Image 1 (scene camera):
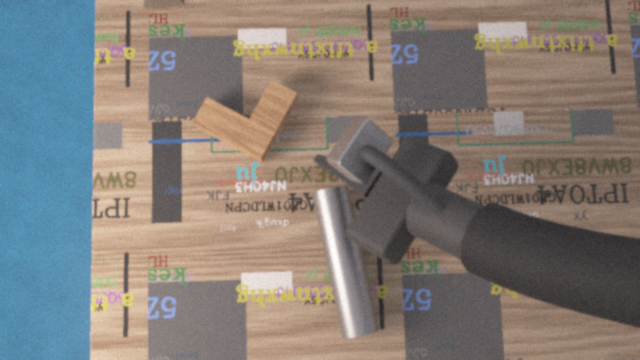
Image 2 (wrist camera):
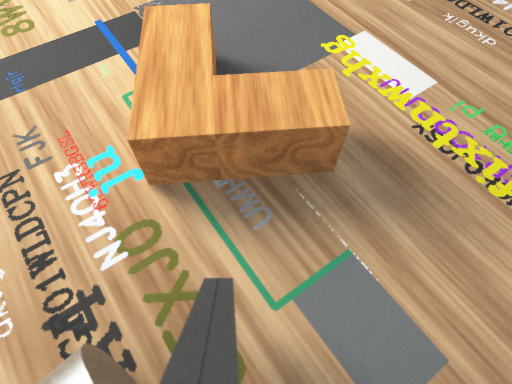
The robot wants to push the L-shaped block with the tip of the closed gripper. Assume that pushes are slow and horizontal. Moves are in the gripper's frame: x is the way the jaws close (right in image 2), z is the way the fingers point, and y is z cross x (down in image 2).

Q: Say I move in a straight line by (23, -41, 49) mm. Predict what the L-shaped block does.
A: It slides, and turns counterclockwise by about 15° (seen from above).

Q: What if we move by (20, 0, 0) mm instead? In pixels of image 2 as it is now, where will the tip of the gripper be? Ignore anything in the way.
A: (286, 286)

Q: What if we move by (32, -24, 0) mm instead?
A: (331, 212)

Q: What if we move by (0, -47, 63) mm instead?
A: (228, 107)

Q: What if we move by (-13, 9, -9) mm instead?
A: (170, 332)
